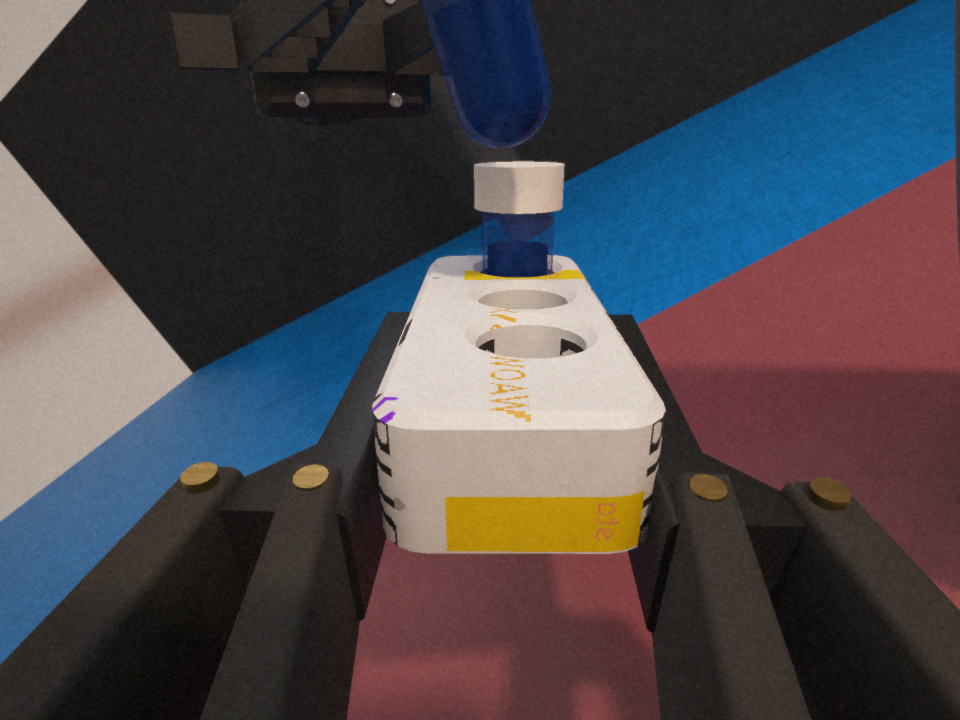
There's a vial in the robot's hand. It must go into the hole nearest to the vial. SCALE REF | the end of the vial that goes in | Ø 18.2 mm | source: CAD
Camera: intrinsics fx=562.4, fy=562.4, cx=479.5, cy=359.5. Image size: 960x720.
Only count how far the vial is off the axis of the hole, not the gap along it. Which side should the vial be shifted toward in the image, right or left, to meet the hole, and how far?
Right, 2.1 mm

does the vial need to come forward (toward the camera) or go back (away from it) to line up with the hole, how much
back, 3.1 mm

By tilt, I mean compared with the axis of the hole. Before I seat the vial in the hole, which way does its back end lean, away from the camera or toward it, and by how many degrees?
Toward the camera, by 7.8 degrees.

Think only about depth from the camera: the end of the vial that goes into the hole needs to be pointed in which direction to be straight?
Toward the camera

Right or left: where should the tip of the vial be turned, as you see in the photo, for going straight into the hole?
left
